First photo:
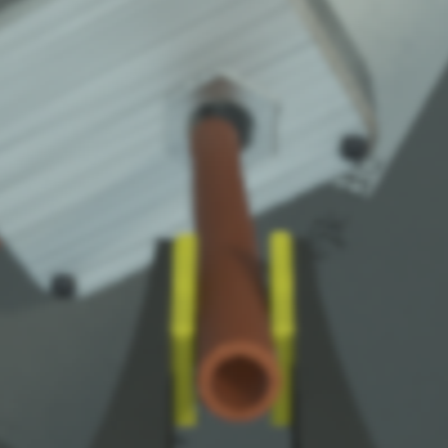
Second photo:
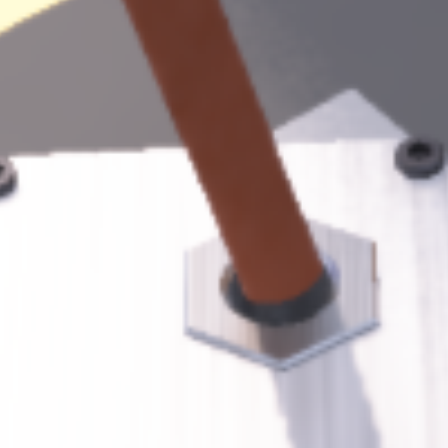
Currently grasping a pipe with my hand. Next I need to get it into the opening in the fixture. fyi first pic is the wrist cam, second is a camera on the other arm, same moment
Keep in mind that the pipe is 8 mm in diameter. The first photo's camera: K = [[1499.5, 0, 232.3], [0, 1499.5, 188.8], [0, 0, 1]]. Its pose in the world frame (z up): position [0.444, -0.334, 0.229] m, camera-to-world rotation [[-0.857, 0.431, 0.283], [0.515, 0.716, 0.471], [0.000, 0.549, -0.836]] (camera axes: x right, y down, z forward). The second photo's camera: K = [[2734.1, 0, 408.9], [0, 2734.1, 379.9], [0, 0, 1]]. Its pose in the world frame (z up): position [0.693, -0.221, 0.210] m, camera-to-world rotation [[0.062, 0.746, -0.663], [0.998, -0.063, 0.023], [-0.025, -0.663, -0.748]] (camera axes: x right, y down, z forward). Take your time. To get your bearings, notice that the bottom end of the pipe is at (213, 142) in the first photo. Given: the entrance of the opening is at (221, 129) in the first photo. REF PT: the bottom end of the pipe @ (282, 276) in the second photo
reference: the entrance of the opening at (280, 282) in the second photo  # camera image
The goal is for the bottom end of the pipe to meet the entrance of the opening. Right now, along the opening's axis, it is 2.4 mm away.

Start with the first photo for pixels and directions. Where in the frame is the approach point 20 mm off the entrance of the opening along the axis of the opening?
(220, 197)
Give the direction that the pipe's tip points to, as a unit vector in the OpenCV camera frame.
[-0.04, -0.25, 0.97]
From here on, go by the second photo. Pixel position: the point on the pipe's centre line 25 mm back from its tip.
(195, 59)
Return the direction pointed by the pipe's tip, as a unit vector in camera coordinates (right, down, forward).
[0.29, 0.76, 0.58]
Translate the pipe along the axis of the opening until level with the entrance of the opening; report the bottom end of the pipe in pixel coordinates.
(284, 294)
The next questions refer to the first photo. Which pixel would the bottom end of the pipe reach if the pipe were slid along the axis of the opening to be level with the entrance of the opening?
(213, 135)
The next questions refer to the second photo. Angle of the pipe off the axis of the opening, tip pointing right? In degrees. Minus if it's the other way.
14.3
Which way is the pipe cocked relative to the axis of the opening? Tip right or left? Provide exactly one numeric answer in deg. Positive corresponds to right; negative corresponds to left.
14.3
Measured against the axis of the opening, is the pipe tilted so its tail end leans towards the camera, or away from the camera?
away
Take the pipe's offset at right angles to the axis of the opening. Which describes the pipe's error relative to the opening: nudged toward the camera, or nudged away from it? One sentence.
It's nudged toward the camera.
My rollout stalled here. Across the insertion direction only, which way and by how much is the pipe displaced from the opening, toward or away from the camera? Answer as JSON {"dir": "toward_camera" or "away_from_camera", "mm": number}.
{"dir": "toward_camera", "mm": 2}
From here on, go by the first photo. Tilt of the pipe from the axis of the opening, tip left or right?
left
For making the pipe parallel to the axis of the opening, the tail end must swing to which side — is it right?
no
